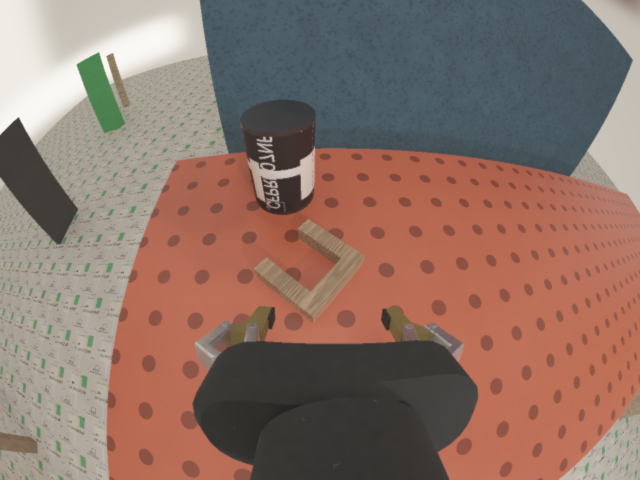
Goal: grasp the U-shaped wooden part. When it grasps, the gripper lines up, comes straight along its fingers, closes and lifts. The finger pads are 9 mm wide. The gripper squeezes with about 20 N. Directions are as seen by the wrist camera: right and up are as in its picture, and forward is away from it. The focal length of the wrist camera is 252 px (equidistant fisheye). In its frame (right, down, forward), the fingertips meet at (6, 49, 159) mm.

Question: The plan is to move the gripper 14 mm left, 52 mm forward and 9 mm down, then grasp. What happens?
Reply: It slips out of the fingers as they lift.

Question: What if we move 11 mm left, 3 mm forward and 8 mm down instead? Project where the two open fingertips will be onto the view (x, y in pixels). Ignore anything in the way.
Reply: (259, 322) and (363, 325)

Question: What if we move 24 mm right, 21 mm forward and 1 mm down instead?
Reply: (313, 306) and (405, 305)

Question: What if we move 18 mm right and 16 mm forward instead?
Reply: (303, 307) and (399, 306)

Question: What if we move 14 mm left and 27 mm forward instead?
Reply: (263, 302) and (355, 305)
